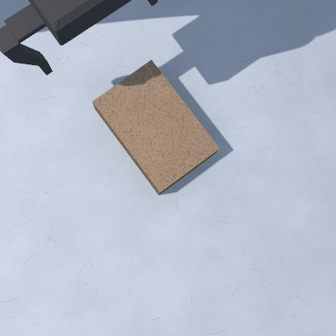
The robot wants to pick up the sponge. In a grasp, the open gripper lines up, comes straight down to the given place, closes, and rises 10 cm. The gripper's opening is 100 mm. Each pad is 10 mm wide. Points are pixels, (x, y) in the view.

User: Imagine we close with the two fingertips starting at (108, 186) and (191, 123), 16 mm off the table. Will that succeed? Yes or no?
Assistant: No
